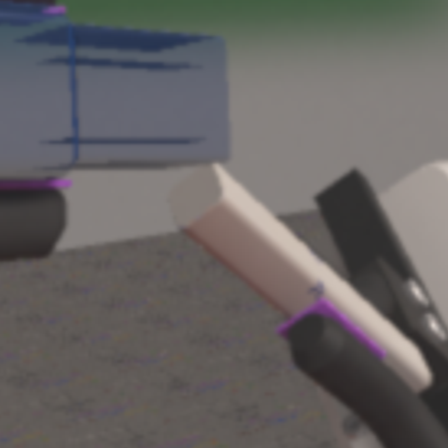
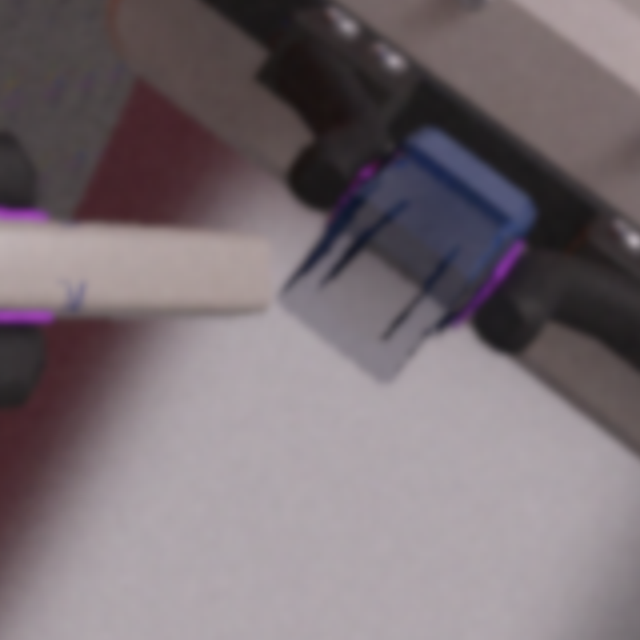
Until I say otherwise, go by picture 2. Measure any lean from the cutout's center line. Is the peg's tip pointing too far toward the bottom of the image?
Yes

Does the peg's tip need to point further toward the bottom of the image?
No

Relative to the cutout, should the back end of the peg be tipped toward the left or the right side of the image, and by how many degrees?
Toward the right side, 31 degrees

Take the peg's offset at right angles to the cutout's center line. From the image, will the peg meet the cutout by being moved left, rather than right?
No

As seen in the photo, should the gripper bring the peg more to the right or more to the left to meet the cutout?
It should bring it more to the right.

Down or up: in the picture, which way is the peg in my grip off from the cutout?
up

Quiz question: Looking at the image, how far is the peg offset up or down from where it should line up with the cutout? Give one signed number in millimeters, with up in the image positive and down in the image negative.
+1.4 mm

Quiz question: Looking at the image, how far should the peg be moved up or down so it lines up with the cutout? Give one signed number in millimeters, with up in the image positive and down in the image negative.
-1.4 mm
